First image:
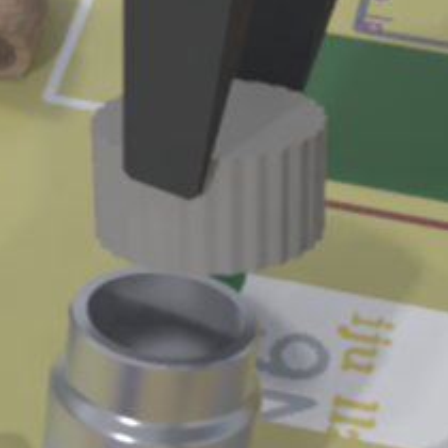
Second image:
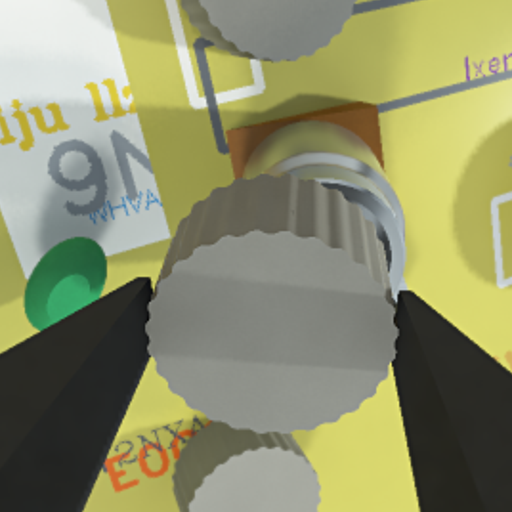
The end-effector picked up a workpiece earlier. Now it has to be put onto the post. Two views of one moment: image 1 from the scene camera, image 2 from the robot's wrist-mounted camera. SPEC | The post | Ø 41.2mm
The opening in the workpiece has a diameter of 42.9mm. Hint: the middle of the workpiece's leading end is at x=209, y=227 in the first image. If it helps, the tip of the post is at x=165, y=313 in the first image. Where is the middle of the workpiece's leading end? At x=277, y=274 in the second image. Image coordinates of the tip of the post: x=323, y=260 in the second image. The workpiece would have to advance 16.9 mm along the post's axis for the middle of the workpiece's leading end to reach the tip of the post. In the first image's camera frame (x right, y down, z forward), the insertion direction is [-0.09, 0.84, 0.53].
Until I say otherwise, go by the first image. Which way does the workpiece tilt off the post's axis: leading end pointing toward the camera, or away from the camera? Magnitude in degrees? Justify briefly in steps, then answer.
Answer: If it were straight, the workpiece would be seen about 61° from end-on
It's seen about 67° from end-on
Its tail end leans 67 - 61 = 6° away from the camera, so its leading end points toward the camera
Answer: 6° toward
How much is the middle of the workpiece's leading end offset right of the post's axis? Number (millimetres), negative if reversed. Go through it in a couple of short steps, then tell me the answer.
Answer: Leading end at x=209, y=227, post at x=165, y=313
Gap along the axis ≈ 16.9 mm
Pushed straight on, it lands at x=199, y=295
Its miss has a component of 31.2 px right
Scale that way ≈ 4.67 px/mm
Offset = 31.2 / 4.67 = 6.7 mm
Answer: +6.7
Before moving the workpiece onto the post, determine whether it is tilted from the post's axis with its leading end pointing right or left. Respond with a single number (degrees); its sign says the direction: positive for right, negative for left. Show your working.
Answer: Leading end at x=209, y=227
10 mm back along its center line: x=208, y=183
If it were straight, that would be at x=215, y=185
The difference has a component of 6.8 px left
At about 4.8 px/mm, that's 6.8 / 4.8 = 1.4 mm
Its tail end leans asin(1.4 / 10) = 8° that way, so its leading end points right
Answer: +8
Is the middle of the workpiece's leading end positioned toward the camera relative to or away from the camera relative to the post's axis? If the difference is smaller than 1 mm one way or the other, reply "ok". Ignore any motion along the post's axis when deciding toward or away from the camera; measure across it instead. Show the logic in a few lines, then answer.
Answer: The first image: leading end at x=209, y=227, post at x=165, y=313
The second image: leading end at x=277, y=274, post at x=323, y=260
Let g be the gap along the axis, d the offset away from the first image's camera, and s the offset to the right in the first image
s ≈ 6.7 mm
In the first image it looks 19.3 mm out along the axis: 0.85 g + 0.52 d - 0.01 s = 19.3
In the second image it looks -10.5 mm across the axis (right is positive): -0.99 d - 0.16 s = -10.5
Solving: g = 17.0 mm, d = 9.5 mm
Answer: Away
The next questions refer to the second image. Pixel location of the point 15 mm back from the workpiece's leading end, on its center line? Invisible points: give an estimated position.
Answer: x=274, y=313
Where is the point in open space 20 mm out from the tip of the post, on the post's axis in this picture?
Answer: x=328, y=293
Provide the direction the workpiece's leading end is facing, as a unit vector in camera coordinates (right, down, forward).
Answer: [0.01, -0.52, 0.85]
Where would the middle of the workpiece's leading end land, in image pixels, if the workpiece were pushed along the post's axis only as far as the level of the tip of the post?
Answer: x=277, y=248
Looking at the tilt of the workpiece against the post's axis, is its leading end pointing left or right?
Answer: Right
